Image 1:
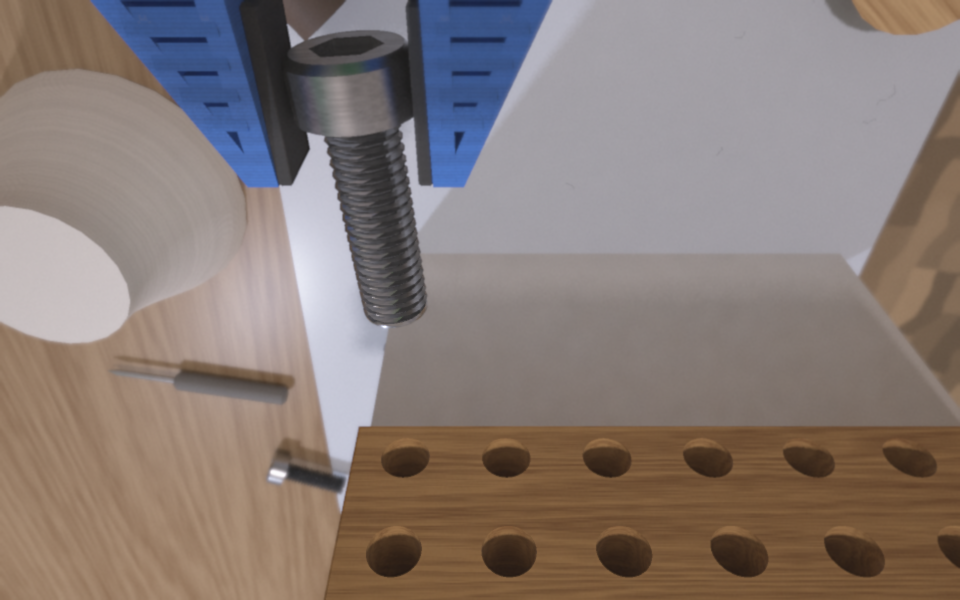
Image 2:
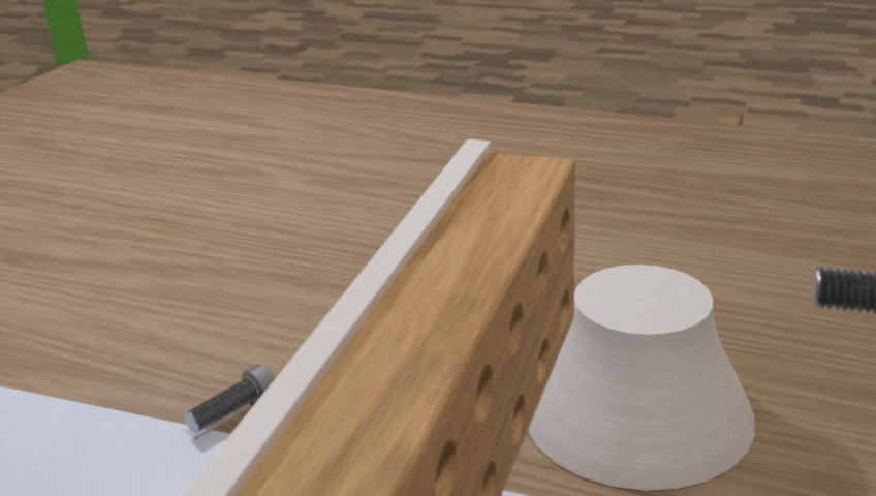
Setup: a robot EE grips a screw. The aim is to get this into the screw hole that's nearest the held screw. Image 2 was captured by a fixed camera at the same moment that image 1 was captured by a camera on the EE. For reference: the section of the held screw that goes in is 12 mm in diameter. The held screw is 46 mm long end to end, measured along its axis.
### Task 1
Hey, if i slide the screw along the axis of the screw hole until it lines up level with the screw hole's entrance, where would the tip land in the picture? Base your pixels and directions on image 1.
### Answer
(421, 525)

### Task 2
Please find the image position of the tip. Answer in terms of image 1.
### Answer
(396, 308)

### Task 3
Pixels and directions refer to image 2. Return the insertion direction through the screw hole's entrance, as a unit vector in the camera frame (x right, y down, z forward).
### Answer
[-0.95, -0.10, 0.31]

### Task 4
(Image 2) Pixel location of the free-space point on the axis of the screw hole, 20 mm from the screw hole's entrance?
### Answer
(632, 236)

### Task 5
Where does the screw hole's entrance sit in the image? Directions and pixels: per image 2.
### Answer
(564, 229)

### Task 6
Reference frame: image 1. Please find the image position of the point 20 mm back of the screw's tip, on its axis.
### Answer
(378, 213)

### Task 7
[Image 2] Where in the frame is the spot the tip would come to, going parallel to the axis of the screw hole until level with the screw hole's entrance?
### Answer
(560, 259)

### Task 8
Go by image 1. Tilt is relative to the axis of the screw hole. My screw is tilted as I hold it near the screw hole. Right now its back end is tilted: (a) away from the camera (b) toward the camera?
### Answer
a

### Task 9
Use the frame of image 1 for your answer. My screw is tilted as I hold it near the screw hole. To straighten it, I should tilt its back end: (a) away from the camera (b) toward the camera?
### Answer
b

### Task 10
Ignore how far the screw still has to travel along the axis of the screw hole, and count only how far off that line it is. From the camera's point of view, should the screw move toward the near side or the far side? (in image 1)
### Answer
Toward the near side.

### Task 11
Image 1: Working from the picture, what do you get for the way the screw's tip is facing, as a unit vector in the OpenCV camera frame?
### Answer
[0.06, 0.79, 0.61]

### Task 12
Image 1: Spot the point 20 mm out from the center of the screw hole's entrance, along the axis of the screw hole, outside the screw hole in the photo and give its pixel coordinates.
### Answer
(385, 502)

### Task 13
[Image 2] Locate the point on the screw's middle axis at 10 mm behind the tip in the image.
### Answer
(853, 290)

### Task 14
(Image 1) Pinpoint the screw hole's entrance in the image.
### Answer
(393, 550)

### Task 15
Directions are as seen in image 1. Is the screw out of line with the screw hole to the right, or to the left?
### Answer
right

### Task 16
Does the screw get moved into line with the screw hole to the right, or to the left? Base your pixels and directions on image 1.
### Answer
left

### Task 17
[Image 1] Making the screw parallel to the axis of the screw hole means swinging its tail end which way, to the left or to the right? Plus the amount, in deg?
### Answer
Right, 3°

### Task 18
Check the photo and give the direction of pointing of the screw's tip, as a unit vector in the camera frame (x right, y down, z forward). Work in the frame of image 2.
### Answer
[-0.97, -0.09, 0.25]

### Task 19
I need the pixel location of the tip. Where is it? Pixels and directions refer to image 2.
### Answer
(814, 287)
